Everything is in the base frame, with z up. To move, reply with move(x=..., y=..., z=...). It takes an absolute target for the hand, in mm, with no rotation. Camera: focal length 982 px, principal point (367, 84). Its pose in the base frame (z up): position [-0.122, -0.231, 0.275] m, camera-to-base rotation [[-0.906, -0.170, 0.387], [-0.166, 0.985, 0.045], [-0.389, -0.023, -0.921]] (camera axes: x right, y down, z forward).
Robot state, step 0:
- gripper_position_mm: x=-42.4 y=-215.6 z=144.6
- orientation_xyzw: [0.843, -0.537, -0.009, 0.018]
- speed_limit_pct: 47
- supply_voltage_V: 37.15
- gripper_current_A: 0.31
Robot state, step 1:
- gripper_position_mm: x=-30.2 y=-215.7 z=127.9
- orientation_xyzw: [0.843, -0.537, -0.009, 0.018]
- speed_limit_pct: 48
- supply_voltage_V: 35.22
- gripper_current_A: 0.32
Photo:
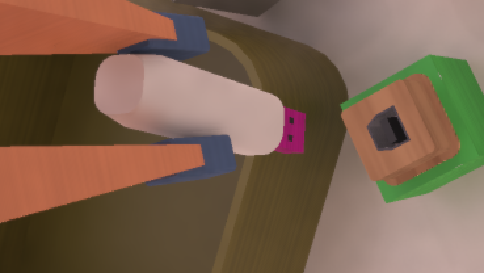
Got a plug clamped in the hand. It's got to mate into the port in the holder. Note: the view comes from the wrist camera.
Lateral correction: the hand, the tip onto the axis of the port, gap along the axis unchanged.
move(x=-32.1, y=-215.7, z=127.9)
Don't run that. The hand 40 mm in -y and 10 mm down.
move(x=-30.2, y=-255.7, z=117.9)
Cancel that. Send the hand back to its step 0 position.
move(x=-42.4, y=-215.6, z=144.6)
